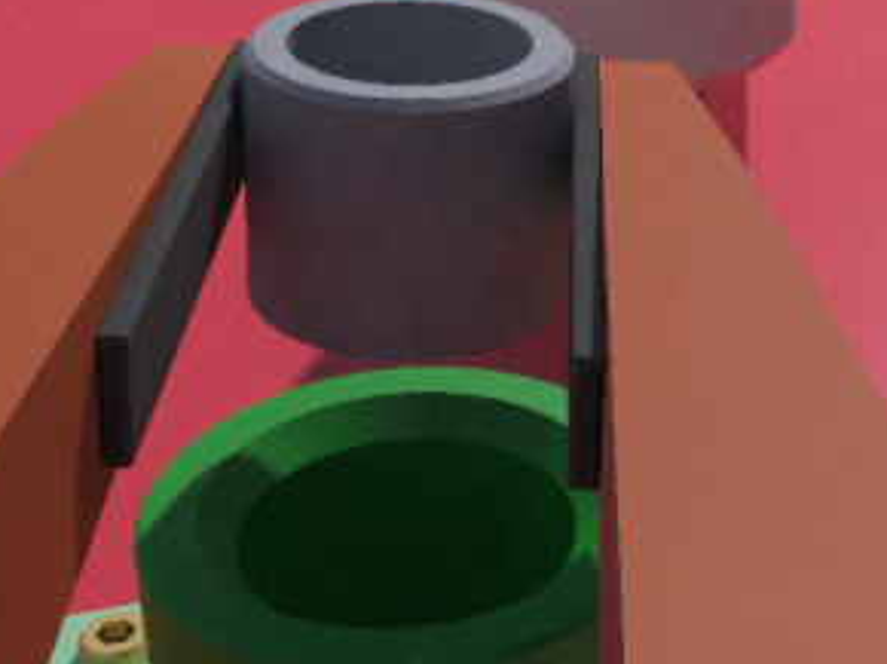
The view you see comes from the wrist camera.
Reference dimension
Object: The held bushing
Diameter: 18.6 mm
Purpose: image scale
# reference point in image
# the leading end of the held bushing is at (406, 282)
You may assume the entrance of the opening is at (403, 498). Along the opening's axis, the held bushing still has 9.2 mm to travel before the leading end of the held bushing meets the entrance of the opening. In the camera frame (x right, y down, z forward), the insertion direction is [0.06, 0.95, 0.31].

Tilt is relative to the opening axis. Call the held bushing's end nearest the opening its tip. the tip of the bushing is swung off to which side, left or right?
left
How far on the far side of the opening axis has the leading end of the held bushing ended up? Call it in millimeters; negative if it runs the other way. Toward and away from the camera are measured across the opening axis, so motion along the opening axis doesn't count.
8
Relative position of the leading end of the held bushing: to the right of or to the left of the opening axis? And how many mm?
Right, 1 mm
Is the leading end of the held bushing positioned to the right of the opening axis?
Yes
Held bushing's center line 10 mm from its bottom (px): (408, 122)
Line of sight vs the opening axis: 57°
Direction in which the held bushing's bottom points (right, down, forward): [-0.02, 0.95, 0.30]
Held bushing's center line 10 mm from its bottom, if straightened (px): (394, 123)
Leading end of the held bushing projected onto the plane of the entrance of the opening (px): (417, 421)
